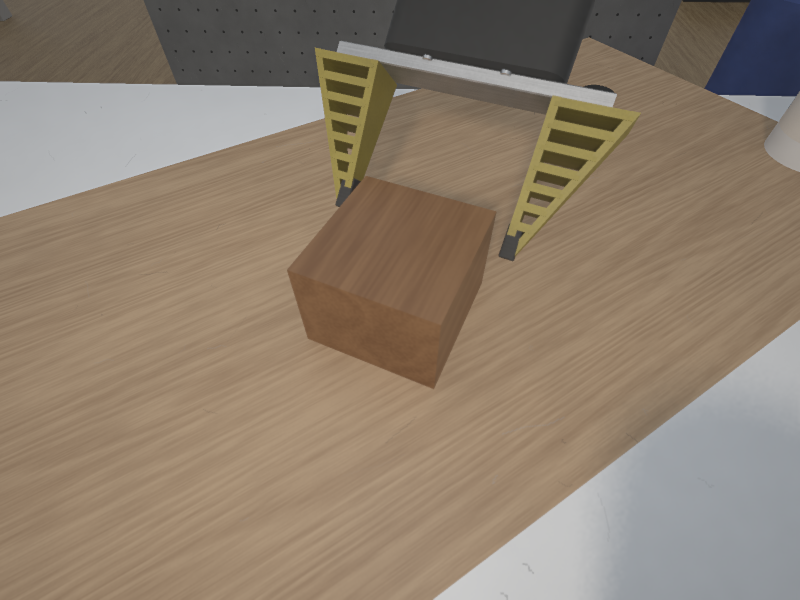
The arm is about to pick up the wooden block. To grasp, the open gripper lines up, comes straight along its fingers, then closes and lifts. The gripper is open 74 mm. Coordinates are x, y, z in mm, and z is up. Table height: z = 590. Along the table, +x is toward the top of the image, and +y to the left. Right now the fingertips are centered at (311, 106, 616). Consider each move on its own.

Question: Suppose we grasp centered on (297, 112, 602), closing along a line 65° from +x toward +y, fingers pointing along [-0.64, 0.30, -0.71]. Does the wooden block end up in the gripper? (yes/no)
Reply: yes

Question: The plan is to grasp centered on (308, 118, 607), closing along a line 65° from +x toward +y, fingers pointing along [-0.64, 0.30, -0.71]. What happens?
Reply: A finger hits the wooden block on the way in.

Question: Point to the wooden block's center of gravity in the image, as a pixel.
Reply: (398, 277)

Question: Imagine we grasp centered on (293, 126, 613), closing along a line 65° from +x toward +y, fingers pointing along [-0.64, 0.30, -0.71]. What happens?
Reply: A finger hits the wooden block on the way in.

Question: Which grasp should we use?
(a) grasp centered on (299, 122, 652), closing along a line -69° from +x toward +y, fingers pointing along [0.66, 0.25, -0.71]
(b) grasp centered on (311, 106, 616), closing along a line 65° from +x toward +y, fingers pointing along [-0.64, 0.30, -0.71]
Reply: (b)

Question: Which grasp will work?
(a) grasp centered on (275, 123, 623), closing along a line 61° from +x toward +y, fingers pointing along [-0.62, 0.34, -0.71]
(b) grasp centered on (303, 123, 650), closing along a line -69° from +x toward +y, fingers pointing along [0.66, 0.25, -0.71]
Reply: (a)
